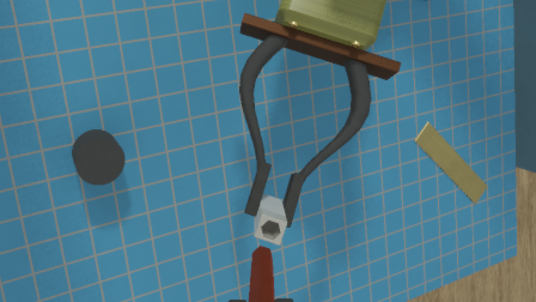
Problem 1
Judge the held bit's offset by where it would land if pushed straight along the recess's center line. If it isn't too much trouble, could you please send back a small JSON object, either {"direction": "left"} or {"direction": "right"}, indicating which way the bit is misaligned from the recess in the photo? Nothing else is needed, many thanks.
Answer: {"direction": "left"}

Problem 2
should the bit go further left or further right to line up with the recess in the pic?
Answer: further right

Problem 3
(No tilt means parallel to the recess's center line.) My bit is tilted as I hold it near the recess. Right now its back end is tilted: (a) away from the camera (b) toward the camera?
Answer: b

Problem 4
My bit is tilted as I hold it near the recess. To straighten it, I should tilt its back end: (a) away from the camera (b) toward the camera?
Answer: a

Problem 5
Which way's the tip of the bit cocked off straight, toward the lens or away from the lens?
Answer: Away

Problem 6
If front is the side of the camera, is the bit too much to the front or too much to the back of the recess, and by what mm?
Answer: Too much to the back, 4.7 mm.
